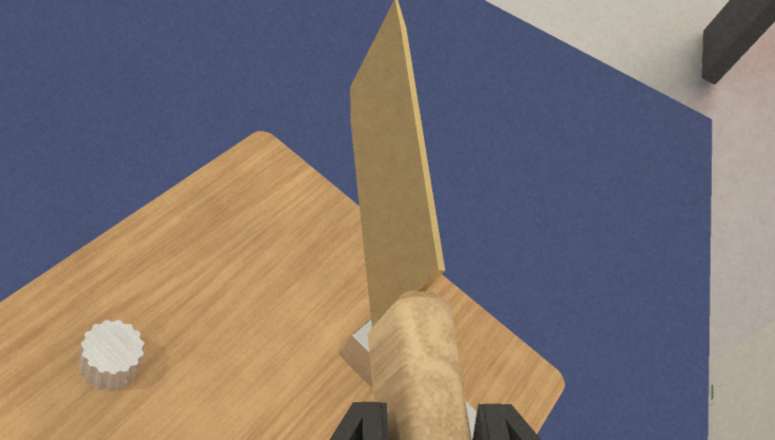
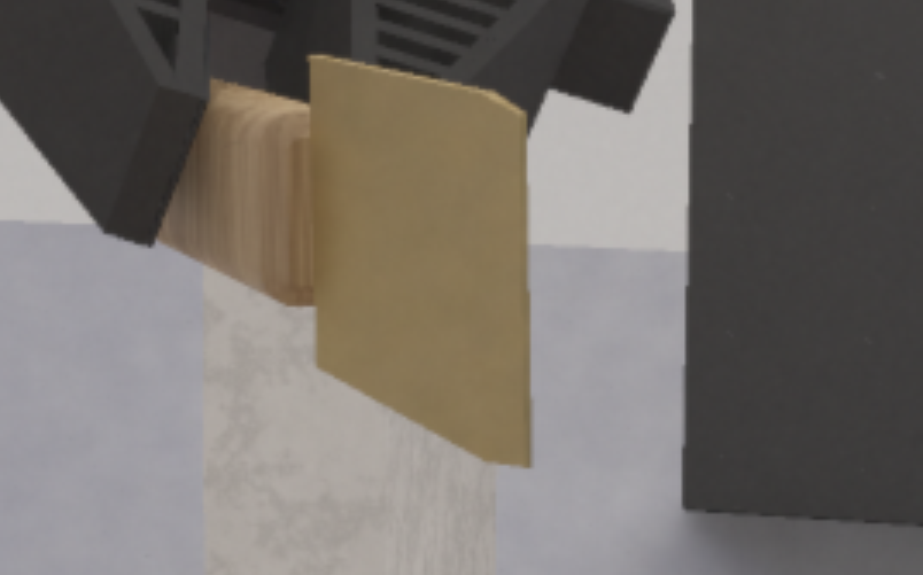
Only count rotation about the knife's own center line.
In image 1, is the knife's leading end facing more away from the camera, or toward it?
Away
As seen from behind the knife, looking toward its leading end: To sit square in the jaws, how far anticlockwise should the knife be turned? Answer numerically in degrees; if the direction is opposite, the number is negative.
19
